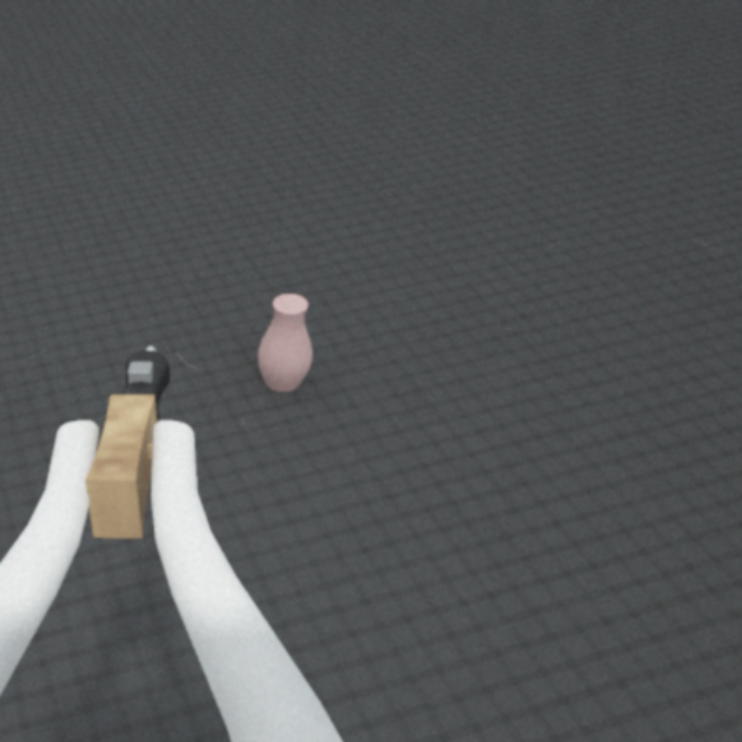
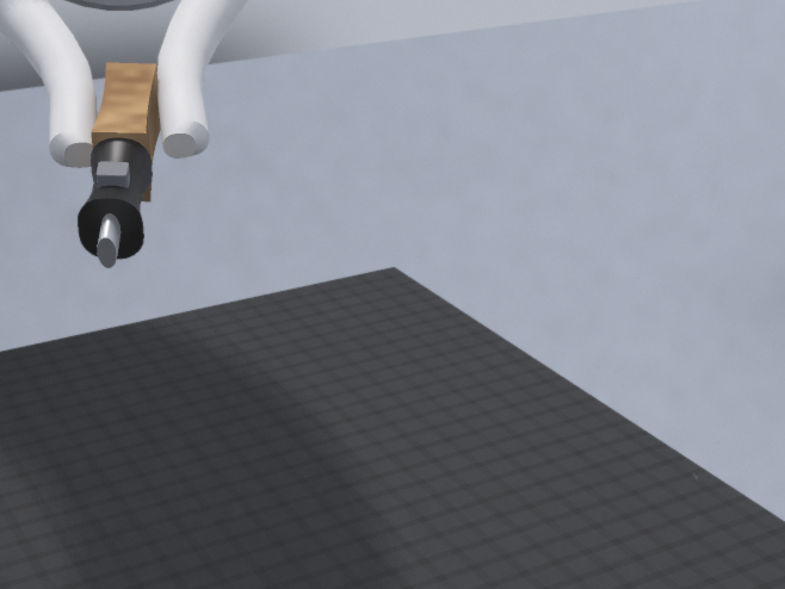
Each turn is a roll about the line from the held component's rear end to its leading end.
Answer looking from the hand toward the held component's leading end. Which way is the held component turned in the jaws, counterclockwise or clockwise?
Counterclockwise
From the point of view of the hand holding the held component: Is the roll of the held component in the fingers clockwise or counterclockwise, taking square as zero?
Counterclockwise
